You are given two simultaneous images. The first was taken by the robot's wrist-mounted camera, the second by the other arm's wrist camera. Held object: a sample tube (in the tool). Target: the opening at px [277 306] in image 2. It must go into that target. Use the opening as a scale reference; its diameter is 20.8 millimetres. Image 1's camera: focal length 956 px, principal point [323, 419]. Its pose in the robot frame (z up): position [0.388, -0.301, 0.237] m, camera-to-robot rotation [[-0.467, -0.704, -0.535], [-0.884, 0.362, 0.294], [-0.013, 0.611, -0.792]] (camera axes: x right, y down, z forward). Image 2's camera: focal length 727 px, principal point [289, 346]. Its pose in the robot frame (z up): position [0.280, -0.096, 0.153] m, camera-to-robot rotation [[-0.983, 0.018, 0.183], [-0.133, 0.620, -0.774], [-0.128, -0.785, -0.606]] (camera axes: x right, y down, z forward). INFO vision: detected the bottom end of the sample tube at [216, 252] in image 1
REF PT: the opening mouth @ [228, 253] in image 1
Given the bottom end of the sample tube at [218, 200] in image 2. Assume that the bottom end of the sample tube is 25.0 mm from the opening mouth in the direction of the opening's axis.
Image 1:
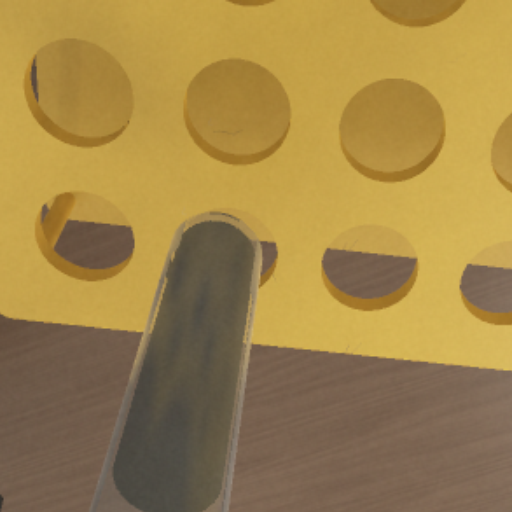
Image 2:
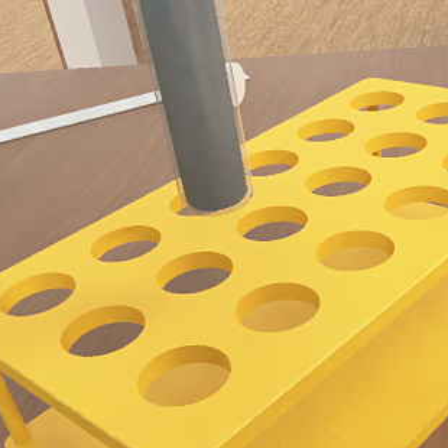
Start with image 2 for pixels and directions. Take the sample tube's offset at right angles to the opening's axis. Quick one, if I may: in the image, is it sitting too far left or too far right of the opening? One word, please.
left
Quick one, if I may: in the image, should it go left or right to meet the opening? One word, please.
right
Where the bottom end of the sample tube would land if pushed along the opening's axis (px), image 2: [236, 291]
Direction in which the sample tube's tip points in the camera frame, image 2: [0.13, 0.78, 0.61]
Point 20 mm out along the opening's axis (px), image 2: [265, 233]
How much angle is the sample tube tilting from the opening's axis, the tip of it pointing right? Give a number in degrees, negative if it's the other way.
0
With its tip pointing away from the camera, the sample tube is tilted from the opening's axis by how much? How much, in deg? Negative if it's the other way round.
0
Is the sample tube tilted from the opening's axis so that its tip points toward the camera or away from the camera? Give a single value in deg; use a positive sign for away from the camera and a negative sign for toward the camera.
0
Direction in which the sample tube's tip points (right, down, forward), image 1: [0.01, -0.61, 0.79]
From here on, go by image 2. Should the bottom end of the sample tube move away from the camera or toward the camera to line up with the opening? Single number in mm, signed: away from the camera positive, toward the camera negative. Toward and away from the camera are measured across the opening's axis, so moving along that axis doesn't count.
-9.9
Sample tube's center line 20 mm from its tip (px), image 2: [200, 115]
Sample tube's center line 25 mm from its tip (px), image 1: [200, 325]
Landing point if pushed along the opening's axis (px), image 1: [229, 193]
